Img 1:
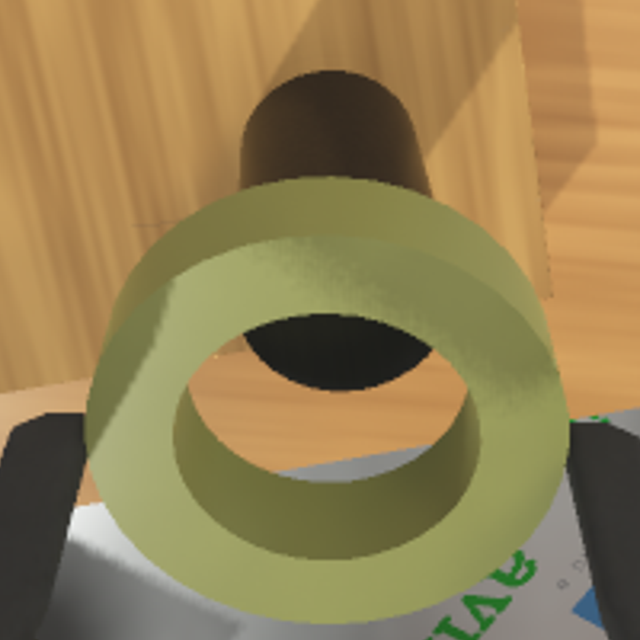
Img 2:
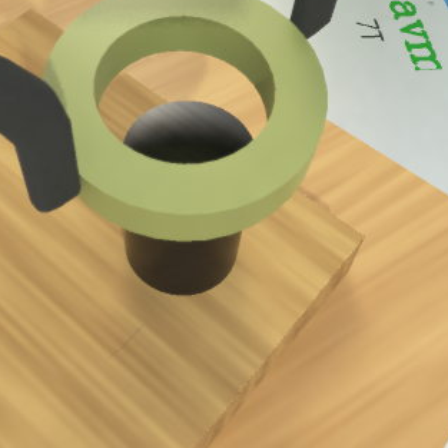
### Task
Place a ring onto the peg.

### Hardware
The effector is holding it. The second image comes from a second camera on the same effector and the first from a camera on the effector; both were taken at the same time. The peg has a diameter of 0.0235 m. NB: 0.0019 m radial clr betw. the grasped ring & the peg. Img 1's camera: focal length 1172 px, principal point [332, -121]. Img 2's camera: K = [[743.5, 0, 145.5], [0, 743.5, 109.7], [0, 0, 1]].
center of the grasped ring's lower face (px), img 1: [327, 369]
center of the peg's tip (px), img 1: [345, 296]
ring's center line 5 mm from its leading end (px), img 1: [327, 408]
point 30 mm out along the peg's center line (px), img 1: [371, 514]
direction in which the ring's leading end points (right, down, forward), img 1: [0.01, -0.31, 0.95]
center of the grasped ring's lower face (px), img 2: [181, 117]
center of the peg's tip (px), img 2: [189, 152]
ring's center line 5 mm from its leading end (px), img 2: [183, 100]
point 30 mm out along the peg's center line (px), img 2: [200, 29]
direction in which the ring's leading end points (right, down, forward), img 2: [0.00, 0.55, 0.83]
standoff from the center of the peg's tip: 11.7 mm
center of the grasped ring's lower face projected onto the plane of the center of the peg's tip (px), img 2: [178, 160]
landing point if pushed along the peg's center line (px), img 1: [321, 297]
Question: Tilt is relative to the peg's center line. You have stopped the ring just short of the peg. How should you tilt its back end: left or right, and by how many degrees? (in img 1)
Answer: Right, 4°
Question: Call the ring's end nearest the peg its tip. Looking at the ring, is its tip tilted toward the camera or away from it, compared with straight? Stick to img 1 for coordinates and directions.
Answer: toward
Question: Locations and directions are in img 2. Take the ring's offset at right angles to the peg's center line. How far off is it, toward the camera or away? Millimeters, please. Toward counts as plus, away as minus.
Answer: +1.8 mm
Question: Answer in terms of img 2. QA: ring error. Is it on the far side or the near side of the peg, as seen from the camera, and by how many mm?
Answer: Near side, 1.8 mm
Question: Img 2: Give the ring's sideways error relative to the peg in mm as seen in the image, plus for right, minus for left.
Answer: -1.7 mm
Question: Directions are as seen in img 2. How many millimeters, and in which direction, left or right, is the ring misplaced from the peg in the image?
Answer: 1.7 mm, left
